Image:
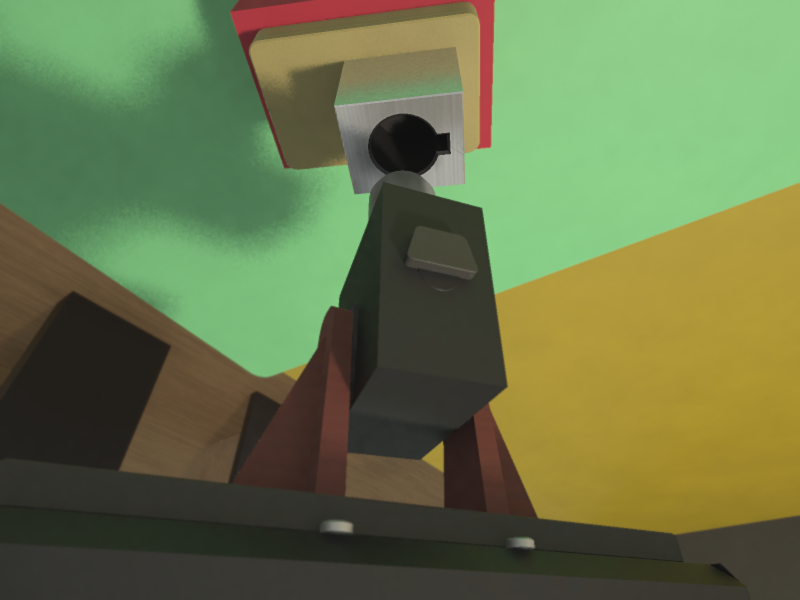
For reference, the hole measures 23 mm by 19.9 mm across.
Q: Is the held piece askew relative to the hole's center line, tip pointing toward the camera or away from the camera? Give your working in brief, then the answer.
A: Tip at [402, 193]
50 mm back along its center line: [402, 337]
If it were straight, that would be at [400, 323]
The difference has a component of 15.4 px away from the camera
At about 2.71 px/mm, that's 15.4 / 2.71 = 5.7 mm
Its tail end leans asin(5.7 / 50) = 7° that way, so its tip points toward the camera
So: toward
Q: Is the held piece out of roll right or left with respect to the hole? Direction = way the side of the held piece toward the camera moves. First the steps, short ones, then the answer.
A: Across its tip, its midline runs from [371, 185] to [432, 200]
Matched to the hole, that would run from [370, 196] to [434, 190]
So it's rolled about 25° right
So: right
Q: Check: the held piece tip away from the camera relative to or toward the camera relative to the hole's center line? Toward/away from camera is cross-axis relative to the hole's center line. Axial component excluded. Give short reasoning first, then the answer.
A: Tip at [402, 193], hole at [403, 148]
Gap along the axis ≈ 11.7 mm
Pushed straight in, it lands at [402, 171]
Its miss has a component of 23.0 px away from the camera
Scale that way ≈ 2.92 px/mm
Offset = 23.0 / 2.92 = 7.9 mm
So: away
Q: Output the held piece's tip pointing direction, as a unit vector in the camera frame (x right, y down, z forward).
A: [0.00, -0.82, 0.58]
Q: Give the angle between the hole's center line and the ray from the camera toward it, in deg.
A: 30
